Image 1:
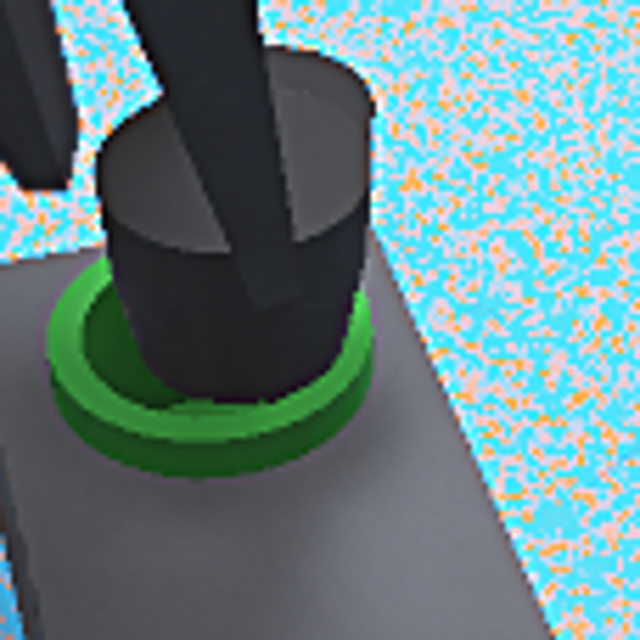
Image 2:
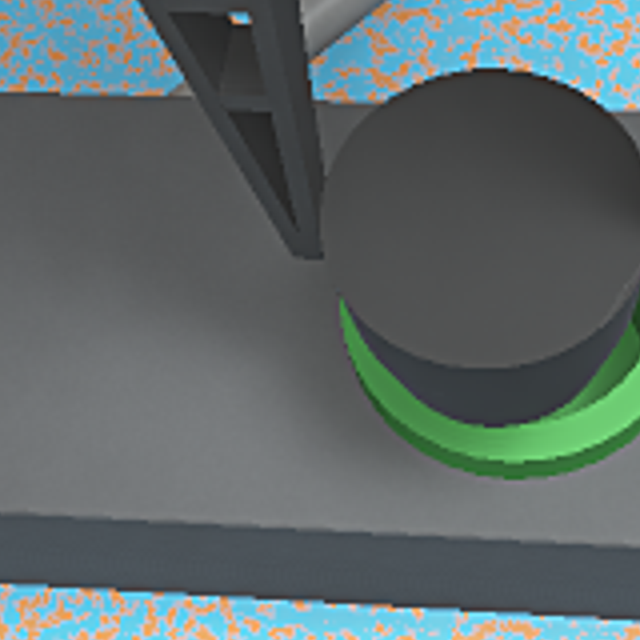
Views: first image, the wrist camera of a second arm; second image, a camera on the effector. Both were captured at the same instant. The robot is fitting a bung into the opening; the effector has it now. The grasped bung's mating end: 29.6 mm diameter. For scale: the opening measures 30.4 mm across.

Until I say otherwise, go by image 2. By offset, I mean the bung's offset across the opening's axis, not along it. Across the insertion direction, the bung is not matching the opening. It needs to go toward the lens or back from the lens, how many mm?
Back from the lens, 3.1 mm.
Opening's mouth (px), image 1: [210, 328]
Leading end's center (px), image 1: [242, 333]
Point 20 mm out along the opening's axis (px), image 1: [202, 195]
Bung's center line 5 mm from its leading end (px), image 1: [240, 301]
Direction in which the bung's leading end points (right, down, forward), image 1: [-0.01, 0.79, 0.61]
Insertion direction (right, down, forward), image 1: [-0.01, 0.79, 0.61]
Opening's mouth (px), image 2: [517, 291]
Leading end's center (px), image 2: [496, 318]
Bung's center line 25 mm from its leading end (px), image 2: [486, 212]
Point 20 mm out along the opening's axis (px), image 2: [512, 205]
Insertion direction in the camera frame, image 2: [0.07, 0.44, 0.90]
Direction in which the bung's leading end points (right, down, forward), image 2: [0.07, 0.44, 0.90]
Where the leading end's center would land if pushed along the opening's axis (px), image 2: [496, 319]
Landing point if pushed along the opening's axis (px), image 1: [242, 334]
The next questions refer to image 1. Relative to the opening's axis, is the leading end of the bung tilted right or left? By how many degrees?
0°
